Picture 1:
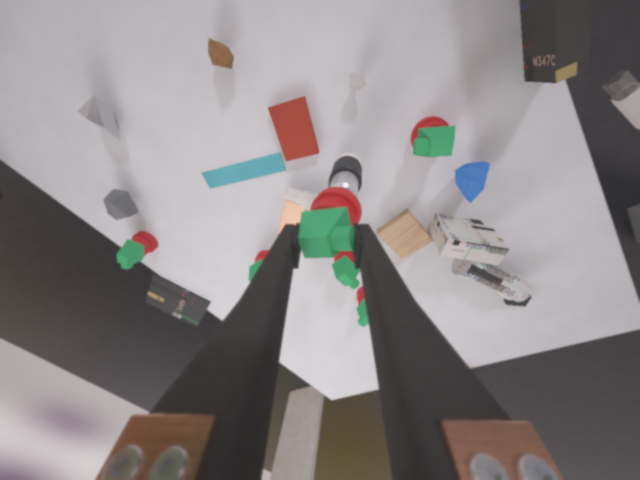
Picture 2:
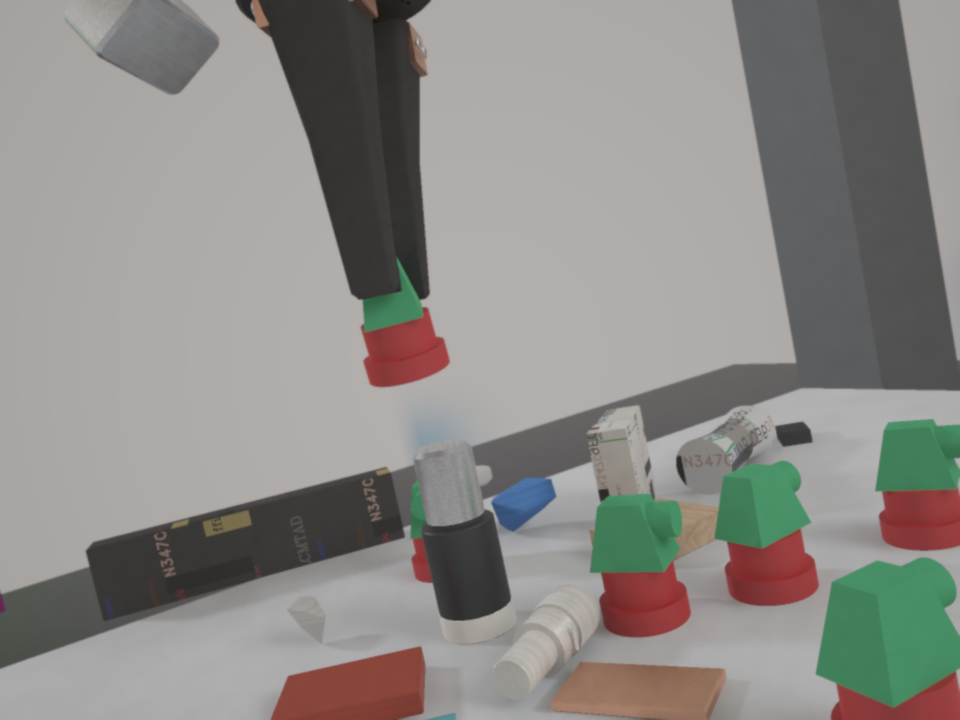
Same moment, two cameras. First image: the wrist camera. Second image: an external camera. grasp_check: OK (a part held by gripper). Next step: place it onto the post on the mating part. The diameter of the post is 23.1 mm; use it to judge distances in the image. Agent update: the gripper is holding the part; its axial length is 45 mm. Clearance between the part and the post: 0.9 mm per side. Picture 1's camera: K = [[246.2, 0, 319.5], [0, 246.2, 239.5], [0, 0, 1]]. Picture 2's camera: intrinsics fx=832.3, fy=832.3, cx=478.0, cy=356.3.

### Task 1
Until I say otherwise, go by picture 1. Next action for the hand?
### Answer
Swing the part's back end 10 degrees to the right, pivoting on its leading end. Move the part 1.6 mm to the right and 5.2 mm away from the viewer. Then slide it straight on.
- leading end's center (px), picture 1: (337, 209)
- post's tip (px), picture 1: (342, 198)
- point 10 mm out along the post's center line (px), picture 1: (341, 203)
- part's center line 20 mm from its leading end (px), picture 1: (328, 224)
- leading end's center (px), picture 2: (410, 372)
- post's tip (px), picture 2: (440, 445)
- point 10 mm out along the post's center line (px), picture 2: (435, 420)
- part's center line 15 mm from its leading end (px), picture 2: (399, 335)
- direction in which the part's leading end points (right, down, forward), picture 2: [0.25, 0.94, 0.25]
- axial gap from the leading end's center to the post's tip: 30.4 mm
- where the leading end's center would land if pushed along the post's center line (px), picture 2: (426, 448)
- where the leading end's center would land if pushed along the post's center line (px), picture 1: (341, 191)
